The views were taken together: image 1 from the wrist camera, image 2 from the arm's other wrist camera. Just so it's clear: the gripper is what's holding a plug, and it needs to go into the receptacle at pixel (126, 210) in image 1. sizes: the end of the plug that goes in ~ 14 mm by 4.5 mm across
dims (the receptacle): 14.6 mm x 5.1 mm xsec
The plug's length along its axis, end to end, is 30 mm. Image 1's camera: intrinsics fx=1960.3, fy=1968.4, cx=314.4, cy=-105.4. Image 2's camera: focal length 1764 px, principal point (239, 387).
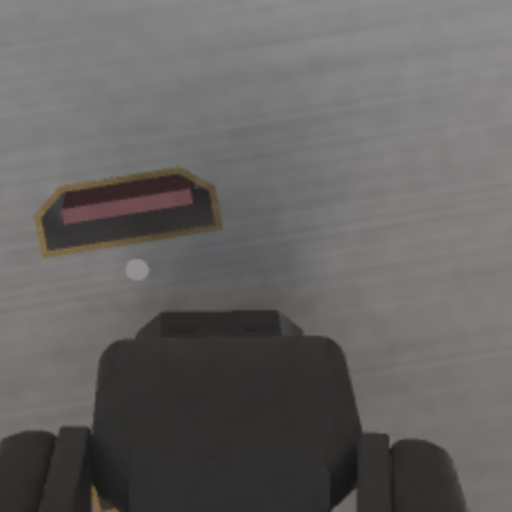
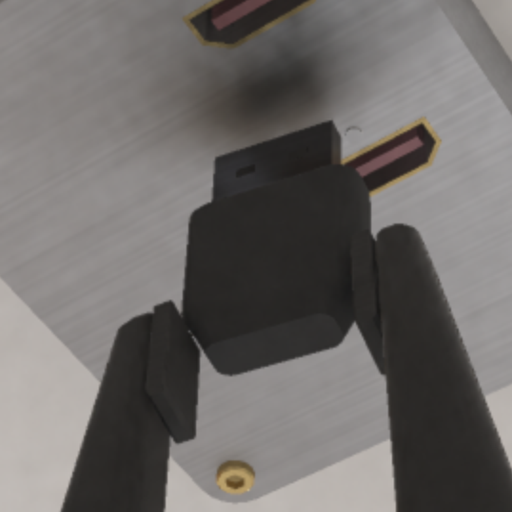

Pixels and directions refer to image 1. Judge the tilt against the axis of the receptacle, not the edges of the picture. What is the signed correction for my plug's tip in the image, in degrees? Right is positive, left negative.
2°
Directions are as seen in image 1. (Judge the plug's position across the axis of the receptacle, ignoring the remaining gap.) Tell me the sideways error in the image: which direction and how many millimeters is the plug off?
Right, 9 mm
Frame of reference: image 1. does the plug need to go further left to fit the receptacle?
yes
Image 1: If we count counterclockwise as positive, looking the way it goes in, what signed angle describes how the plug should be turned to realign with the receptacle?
10°
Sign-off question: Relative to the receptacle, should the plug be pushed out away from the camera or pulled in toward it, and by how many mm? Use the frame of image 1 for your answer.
In toward the camera, 8 mm
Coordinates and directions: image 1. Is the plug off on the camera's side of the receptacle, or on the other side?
the other side
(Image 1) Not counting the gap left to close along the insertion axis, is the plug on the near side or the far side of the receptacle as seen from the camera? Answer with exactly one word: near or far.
far
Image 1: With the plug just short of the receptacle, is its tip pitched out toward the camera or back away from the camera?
Back away from the camera
